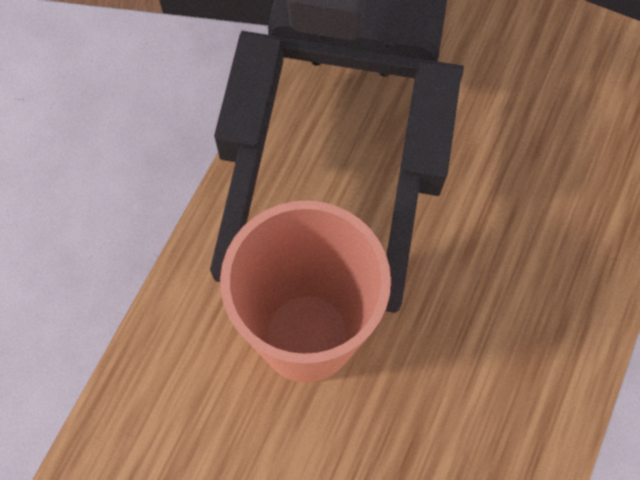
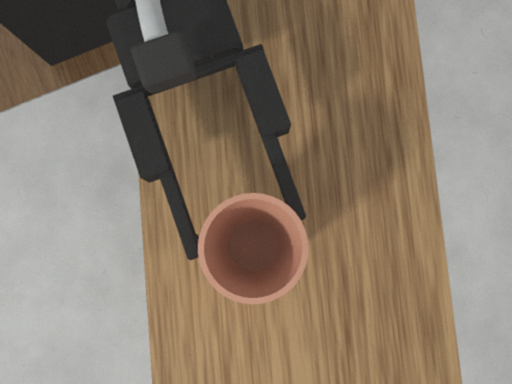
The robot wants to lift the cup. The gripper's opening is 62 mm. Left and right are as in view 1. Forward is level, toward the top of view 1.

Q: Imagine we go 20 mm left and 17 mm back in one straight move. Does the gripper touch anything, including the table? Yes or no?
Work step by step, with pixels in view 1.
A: Path of the gripper's tip: (304, 293) to (256, 331)
Height above the table: 53 mm to 53 mm
After 1 mm, a finger hits the cup at (374, 303).
Answer: Yes
